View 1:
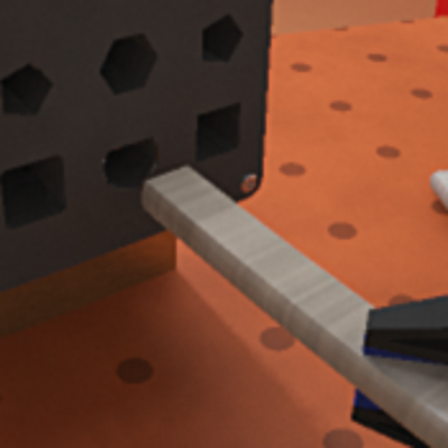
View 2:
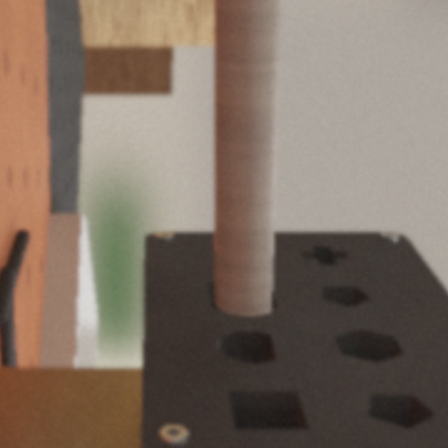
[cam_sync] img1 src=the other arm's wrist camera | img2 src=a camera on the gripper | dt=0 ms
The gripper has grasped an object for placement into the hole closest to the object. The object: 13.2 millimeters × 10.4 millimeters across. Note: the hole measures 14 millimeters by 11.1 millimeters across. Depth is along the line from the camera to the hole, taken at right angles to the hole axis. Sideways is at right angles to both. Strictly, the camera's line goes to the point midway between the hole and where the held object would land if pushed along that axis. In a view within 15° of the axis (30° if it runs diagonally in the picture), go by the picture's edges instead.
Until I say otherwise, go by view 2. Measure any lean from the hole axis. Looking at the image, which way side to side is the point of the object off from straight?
Right
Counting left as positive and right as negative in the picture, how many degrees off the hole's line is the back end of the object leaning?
2°
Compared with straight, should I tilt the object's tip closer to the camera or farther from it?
Closer to the camera.
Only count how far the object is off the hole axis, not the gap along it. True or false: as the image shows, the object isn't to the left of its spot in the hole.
False
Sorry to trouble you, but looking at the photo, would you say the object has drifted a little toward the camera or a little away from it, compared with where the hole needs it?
toward
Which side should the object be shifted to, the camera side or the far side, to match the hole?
The far side, 2.3 mm.
